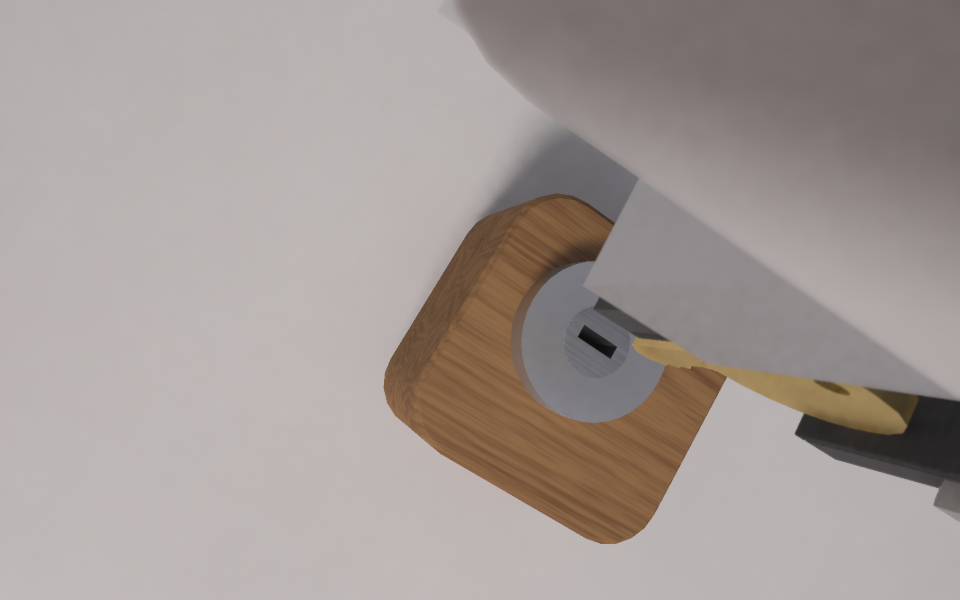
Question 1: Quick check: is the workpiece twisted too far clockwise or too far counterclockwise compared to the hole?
counterclockwise
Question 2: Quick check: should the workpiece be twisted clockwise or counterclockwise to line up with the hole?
clockwise
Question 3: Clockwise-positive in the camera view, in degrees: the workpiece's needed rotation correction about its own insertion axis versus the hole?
2°
